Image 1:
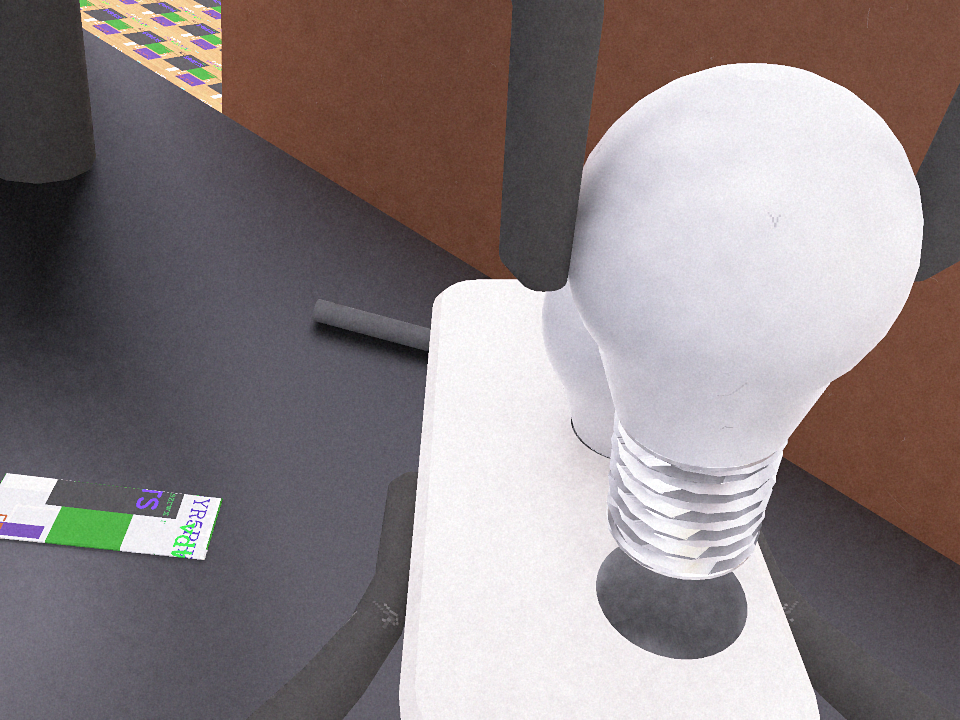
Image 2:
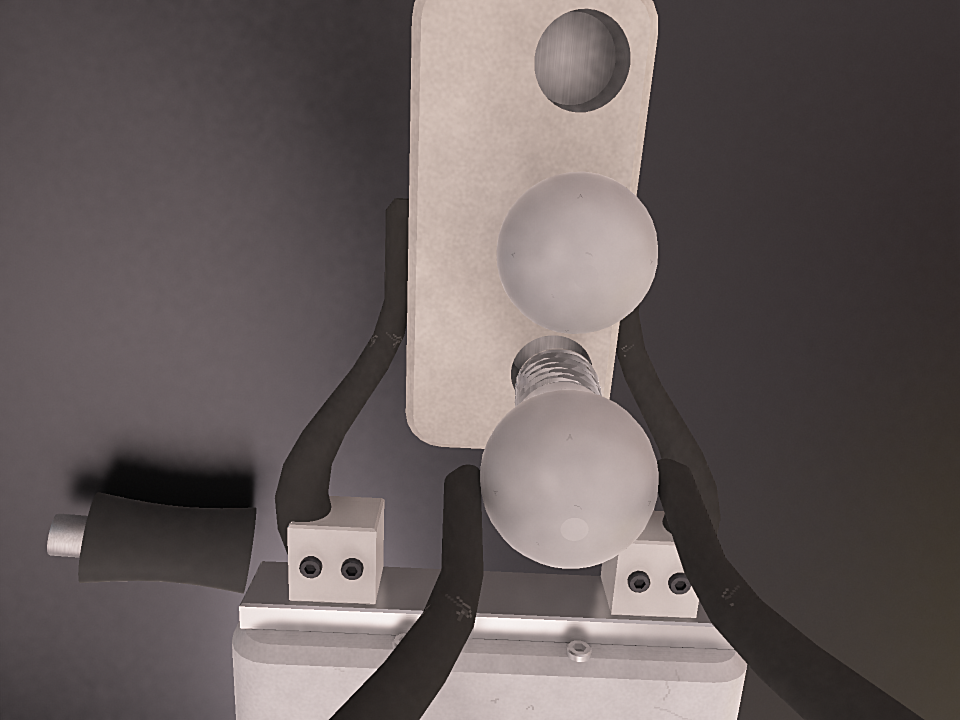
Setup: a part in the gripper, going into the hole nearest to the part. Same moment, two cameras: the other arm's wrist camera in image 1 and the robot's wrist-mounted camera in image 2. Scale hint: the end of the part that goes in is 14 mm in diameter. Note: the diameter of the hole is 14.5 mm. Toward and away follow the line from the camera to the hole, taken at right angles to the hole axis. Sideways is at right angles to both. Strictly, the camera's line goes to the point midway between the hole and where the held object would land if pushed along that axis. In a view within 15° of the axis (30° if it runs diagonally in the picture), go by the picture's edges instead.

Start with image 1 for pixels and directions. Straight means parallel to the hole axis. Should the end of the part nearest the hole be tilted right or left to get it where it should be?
left
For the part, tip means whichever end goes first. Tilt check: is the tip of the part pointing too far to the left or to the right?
right
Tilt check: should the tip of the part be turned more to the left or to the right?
left
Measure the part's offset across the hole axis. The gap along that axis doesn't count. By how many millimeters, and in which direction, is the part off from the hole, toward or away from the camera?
1.4 mm away from the camera
